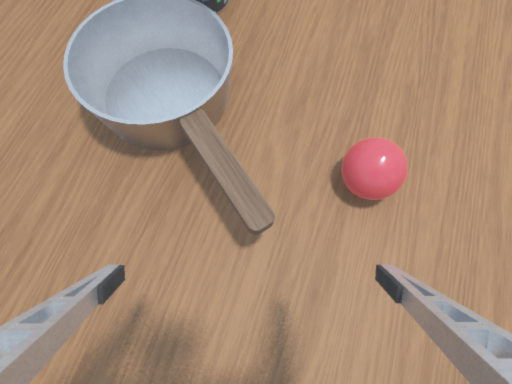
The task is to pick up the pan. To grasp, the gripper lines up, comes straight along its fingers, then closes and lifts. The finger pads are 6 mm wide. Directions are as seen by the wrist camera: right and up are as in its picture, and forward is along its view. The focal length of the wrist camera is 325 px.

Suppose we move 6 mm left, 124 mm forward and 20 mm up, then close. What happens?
It swings in the fingers, since they grip too far from its center of mass.

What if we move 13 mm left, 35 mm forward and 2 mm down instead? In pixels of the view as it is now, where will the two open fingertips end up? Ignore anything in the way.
(127, 259) and (325, 259)

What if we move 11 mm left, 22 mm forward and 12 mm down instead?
(120, 285) and (333, 285)

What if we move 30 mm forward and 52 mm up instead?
(149, 151) and (353, 152)

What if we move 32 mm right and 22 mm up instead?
(204, 217) and (453, 218)
